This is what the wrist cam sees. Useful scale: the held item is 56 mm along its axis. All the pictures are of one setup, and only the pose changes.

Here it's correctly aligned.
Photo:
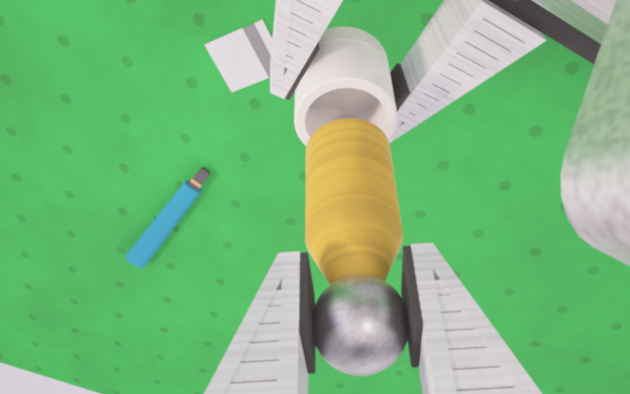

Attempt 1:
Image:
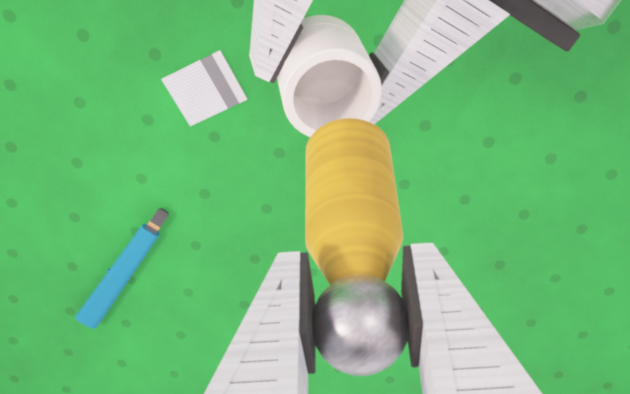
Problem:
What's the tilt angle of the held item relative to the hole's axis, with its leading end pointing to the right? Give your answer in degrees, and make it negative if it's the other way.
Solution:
+10

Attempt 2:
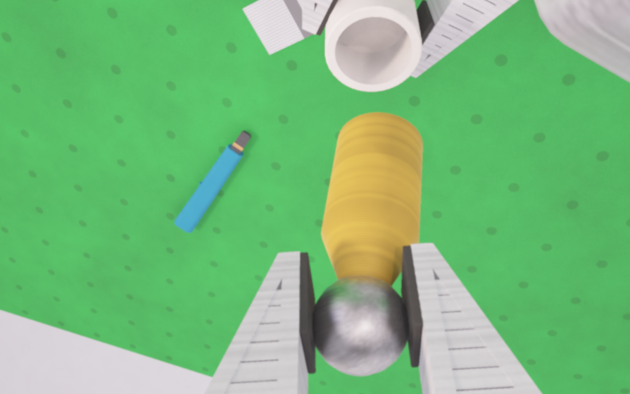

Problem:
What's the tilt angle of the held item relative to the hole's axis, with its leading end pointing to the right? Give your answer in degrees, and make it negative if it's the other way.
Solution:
+7

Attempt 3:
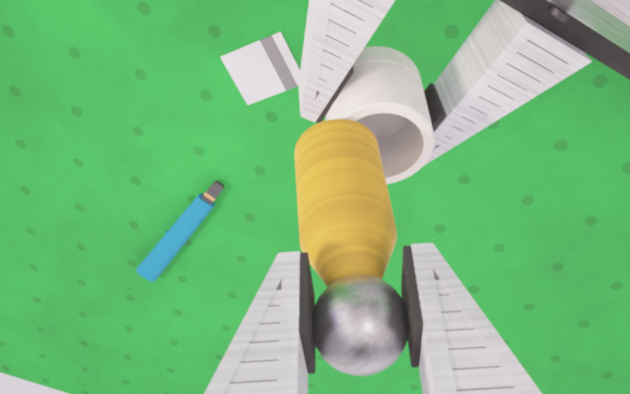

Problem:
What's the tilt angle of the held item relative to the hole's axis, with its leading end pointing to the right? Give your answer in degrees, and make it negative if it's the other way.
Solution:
-3

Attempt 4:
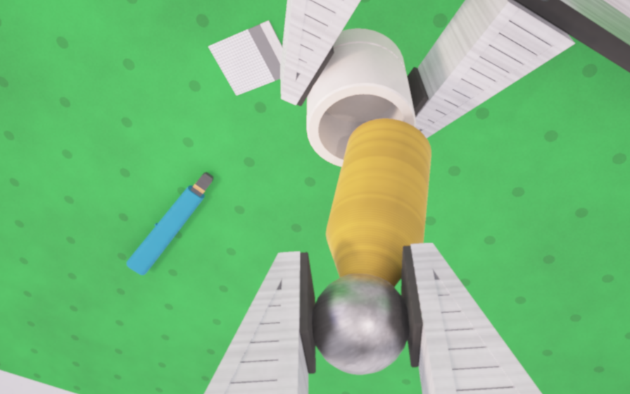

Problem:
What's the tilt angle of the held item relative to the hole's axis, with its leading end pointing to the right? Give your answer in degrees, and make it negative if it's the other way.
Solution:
+12

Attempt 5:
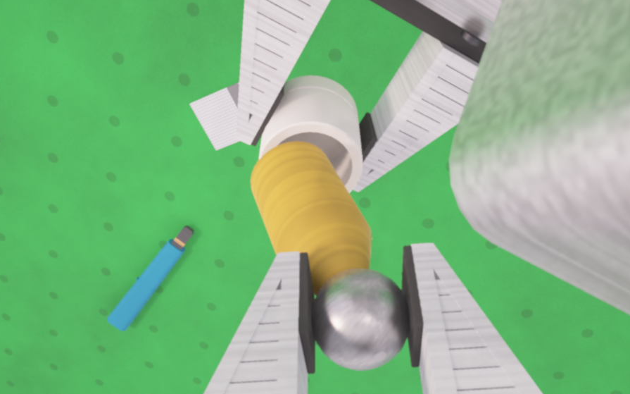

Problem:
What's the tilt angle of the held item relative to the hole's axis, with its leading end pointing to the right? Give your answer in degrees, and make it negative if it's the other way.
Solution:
-17
